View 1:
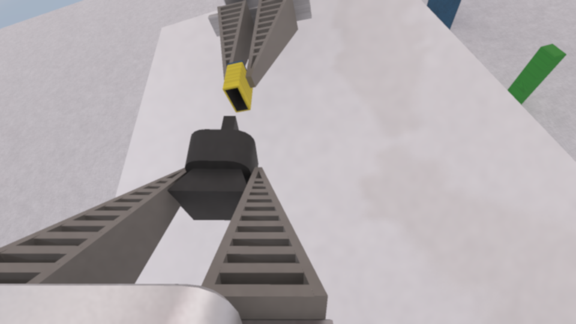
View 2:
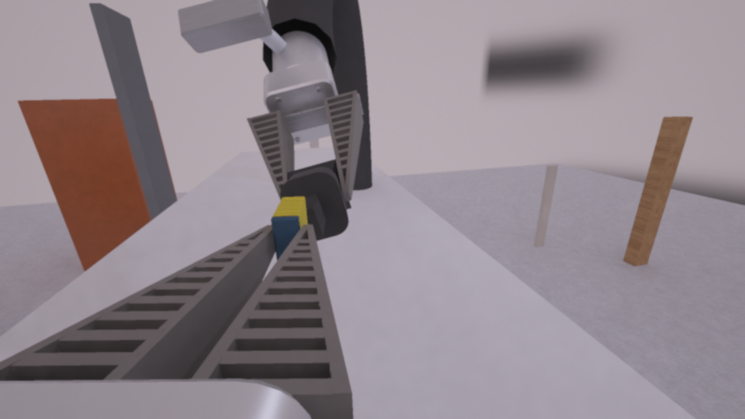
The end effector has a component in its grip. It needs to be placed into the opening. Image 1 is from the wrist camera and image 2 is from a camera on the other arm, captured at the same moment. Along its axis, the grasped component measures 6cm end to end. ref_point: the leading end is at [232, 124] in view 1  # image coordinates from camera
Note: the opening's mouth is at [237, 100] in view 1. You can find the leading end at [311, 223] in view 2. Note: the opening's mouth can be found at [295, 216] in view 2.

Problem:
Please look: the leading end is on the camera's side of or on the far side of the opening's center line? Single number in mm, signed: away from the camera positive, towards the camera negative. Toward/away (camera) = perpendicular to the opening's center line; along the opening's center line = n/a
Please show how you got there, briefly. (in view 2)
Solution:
View 2: leading end at [311, 223], opening at [295, 216]
View 1: leading end at [232, 124], opening at [237, 100]
Let g be the gap along the axis, d the offset away from view 2's camera, and s the offset to the right in view 2
s ≈ 9.3 mm
In view 2 it looks -1.2 mm out along the axis: 0.41 g - 0.91 d + 0.06 s = -1.2
In view 1 it looks 16.8 mm out along the axis: 0.68 g + 0.49 d + 0.55 s = 16.8
Solving: g = 11.9 mm, d = 7.3 mm
Answer: 7.3
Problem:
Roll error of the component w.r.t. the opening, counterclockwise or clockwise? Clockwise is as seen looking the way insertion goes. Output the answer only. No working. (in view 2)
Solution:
Clockwise
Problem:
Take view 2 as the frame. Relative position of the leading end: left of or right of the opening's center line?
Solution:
Right
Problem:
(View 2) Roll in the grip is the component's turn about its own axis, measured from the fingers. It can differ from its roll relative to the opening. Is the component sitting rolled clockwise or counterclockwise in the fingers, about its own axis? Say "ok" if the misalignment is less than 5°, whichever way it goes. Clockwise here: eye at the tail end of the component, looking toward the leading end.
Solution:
ok
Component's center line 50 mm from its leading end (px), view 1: [220, 191]
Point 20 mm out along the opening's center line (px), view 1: [233, 122]
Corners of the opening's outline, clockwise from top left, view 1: [224, 90], [237, 87], [248, 109], [236, 111]
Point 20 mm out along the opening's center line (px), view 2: [300, 203]
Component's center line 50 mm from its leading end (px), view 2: [318, 195]
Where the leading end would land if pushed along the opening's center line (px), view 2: [309, 233]
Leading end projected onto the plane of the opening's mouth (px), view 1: [234, 112]
